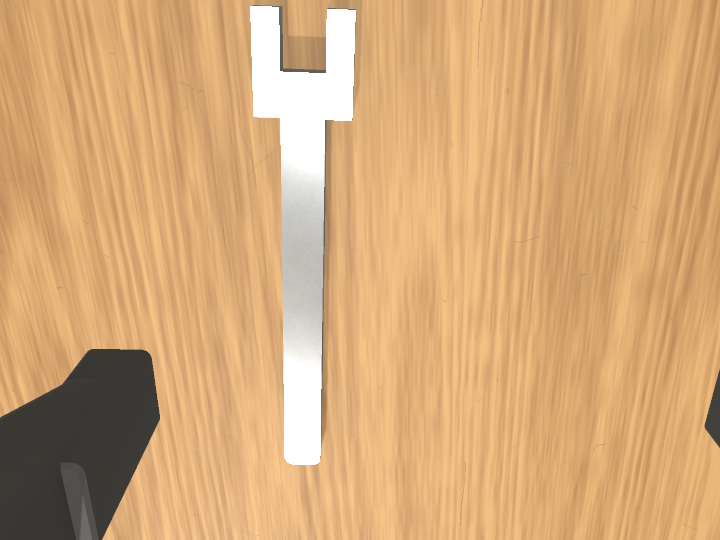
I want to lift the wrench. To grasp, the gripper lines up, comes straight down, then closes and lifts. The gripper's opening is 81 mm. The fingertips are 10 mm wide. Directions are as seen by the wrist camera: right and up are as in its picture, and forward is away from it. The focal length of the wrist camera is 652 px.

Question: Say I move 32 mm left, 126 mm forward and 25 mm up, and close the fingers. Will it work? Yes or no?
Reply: Yes
